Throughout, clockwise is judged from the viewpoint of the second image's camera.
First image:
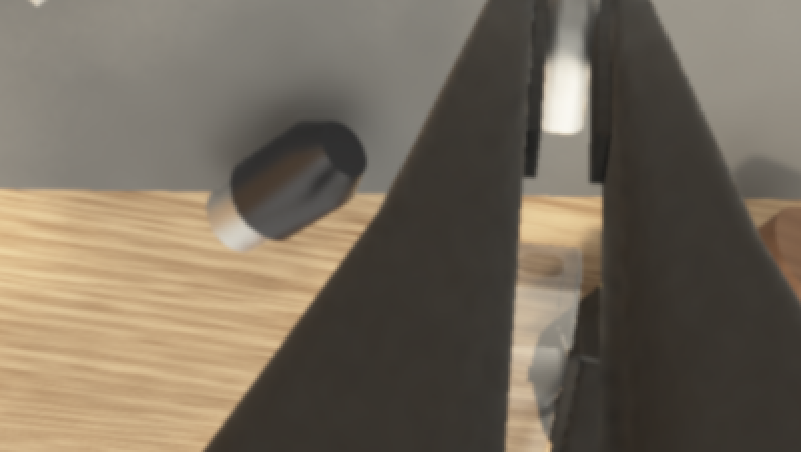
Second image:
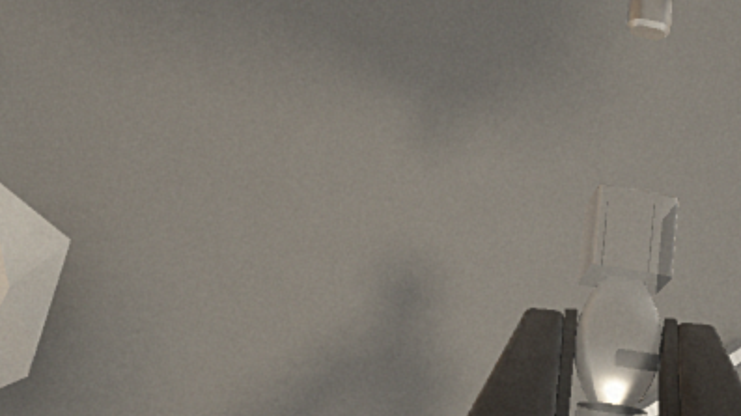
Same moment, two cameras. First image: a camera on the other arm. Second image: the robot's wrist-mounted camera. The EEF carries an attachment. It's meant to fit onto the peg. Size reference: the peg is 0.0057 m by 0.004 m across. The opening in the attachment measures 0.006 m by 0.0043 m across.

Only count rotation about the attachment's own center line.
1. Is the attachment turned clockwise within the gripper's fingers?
Yes
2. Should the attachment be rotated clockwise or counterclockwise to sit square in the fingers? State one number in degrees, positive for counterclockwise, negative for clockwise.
10
